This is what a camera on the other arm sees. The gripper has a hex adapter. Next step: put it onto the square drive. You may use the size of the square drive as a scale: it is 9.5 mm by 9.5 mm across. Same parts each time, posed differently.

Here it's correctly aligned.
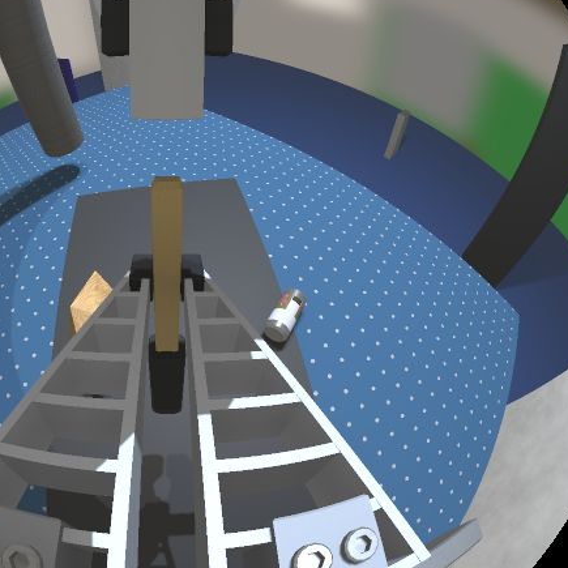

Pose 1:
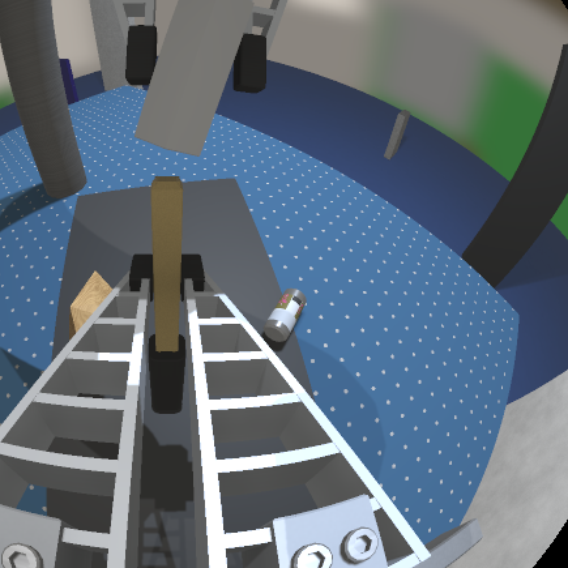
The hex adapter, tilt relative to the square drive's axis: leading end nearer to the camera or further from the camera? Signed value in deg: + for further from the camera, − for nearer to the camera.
-1

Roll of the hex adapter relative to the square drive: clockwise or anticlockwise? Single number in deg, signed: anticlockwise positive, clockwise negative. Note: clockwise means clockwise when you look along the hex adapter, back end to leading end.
-5

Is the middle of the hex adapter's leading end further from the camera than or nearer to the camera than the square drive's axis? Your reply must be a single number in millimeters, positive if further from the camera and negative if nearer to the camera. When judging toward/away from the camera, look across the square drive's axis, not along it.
1.5

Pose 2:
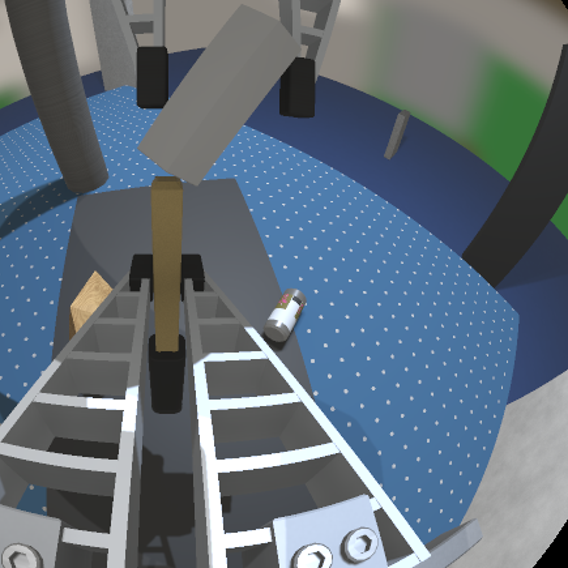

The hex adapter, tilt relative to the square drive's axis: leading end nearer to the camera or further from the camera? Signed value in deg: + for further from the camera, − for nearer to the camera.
0

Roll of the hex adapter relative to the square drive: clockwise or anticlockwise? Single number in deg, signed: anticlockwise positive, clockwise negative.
-4

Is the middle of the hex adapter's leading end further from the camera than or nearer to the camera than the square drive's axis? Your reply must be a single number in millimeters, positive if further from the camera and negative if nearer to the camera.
-4.3

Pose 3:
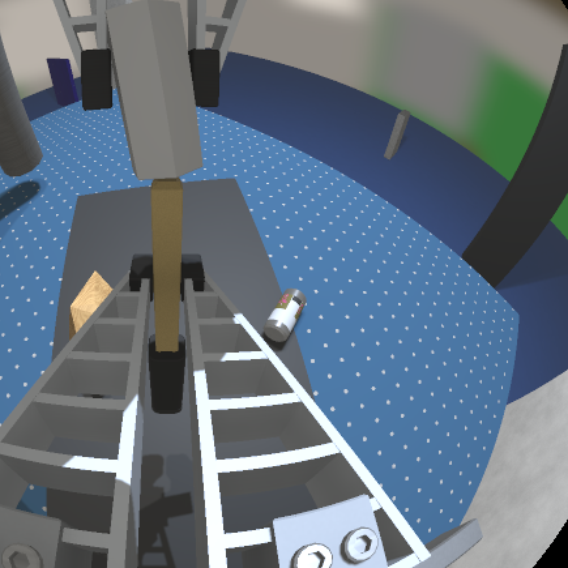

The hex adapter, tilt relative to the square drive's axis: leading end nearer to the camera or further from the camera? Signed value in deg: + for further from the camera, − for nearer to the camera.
1

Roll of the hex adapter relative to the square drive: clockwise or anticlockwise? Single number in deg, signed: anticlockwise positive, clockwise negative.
14

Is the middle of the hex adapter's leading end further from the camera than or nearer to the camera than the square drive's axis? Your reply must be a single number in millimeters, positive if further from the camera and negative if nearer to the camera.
0.0

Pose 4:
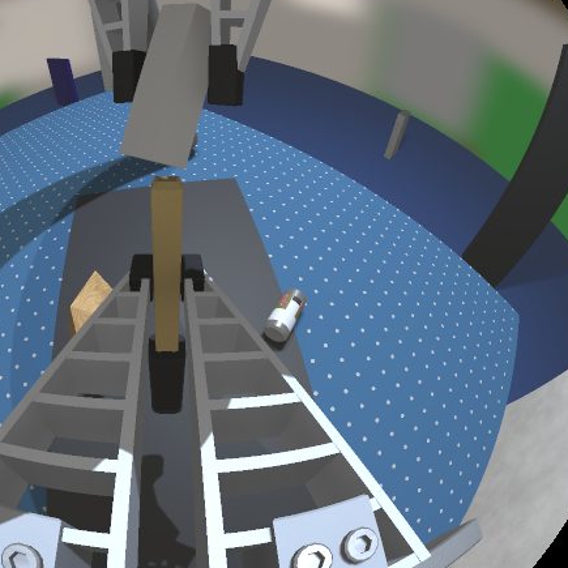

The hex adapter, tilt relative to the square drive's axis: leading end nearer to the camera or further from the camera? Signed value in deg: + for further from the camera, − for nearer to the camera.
-13

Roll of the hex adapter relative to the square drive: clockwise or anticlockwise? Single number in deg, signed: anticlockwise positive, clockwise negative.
-1

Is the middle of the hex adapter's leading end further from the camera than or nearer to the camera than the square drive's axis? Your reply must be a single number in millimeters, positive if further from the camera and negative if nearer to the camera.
0.5

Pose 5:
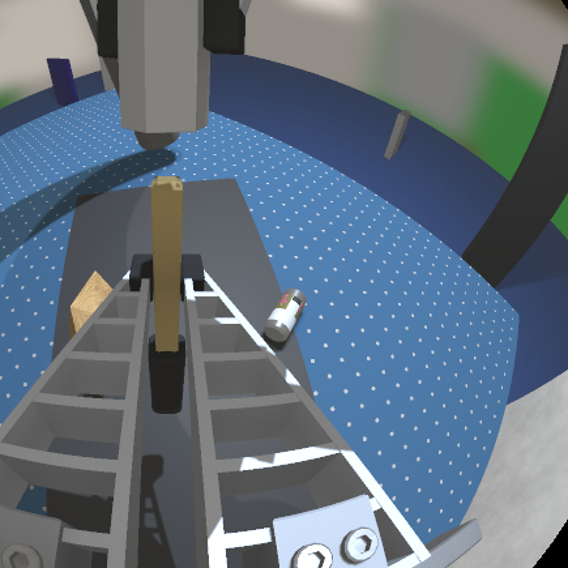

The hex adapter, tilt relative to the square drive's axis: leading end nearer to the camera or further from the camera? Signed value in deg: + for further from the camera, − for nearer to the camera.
3

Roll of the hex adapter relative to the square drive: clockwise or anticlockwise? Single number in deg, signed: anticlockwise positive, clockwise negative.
-22

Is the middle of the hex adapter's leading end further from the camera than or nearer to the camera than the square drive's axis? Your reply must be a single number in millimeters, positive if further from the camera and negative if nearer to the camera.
-10.4

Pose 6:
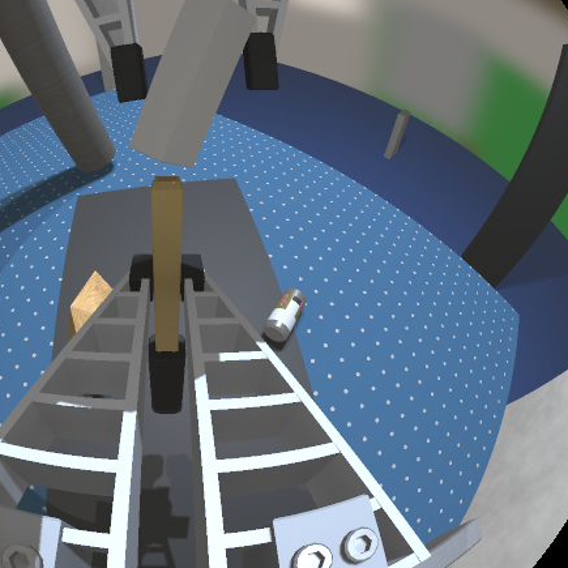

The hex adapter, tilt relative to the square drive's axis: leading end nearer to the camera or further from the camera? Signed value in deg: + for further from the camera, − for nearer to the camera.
1

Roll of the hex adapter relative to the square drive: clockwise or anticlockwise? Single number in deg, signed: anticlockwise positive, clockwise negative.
3

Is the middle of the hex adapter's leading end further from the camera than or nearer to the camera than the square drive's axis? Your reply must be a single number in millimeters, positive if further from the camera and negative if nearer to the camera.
1.8

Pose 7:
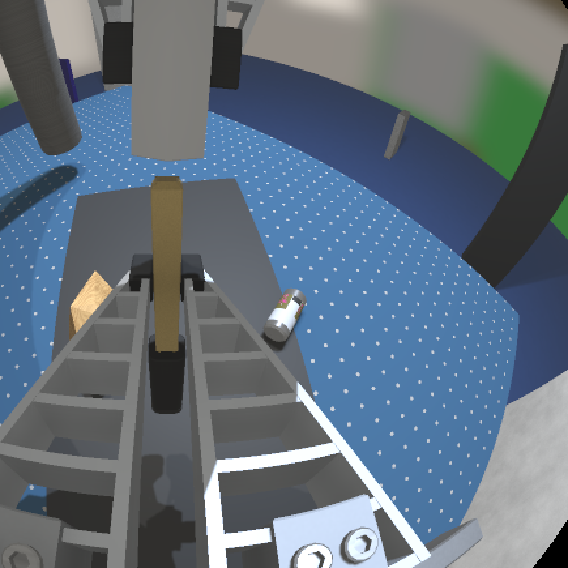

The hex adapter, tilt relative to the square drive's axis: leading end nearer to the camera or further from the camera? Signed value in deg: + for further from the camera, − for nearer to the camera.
1

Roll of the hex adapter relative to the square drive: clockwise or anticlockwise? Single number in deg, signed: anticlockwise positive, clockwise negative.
0

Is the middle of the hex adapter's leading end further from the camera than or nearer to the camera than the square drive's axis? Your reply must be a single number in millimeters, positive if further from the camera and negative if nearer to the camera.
-4.1
